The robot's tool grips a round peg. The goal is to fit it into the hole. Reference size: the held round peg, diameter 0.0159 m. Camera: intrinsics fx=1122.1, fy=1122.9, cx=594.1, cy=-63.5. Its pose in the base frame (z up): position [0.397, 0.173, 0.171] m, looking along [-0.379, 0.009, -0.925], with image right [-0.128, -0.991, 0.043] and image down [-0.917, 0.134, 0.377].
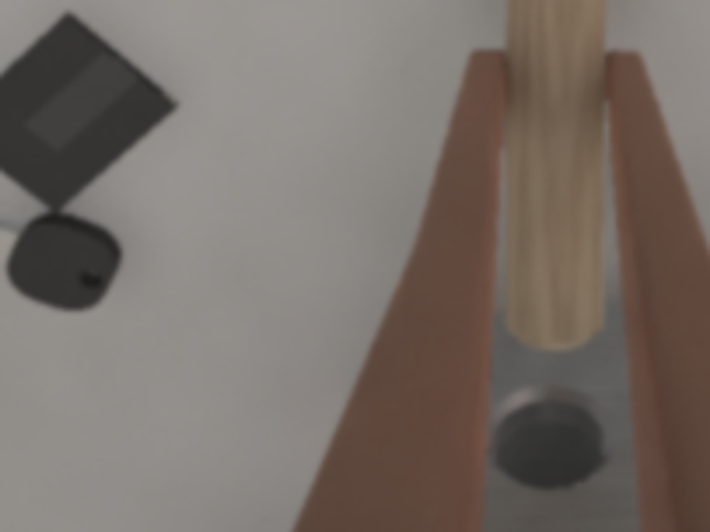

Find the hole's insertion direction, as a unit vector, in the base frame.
[-0.99, 0.16, 0.00]
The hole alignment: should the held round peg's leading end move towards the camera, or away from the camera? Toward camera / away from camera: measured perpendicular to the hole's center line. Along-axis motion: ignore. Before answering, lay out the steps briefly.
Tip at [554, 334], hole at [549, 435]
Gap along the axis ≈ 13.7 mm
Pushed straight in, it lands at [552, 399]
Its miss has a component of 35.3 px away from the camera
Scale that way ≈ 4.73 px/mm
Offset = 35.3 / 4.73 = 7.5 mm
=> towards
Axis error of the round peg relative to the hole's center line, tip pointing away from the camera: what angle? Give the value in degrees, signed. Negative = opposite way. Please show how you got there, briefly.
If it were straight, the round peg would be seen about 48° from end-on
It's seen about 67° from end-on
Its back end leans 67 - 48 = 19° away from the camera, so its tip points towards the camera
=> -19
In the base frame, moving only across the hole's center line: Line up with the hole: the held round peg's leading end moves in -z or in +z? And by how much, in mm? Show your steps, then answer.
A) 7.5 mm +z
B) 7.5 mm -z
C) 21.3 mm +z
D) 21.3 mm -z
Move right ≈ -0.4 mm, along [-0.16, -0.99, 0.03]
Move away from the camera ≈ -7.5 mm, along [0.00, -0.03, -1.00]
z: -0.4 × 0.03 + -7.5 × -1.0 = 7.5 mm
=> A
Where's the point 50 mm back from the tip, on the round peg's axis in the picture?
[556, 27]
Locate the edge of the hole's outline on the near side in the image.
[548, 481]
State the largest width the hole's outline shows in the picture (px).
113 px
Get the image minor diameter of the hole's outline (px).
89 px
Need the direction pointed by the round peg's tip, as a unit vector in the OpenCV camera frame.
[-0.01, 1.00, 0.05]
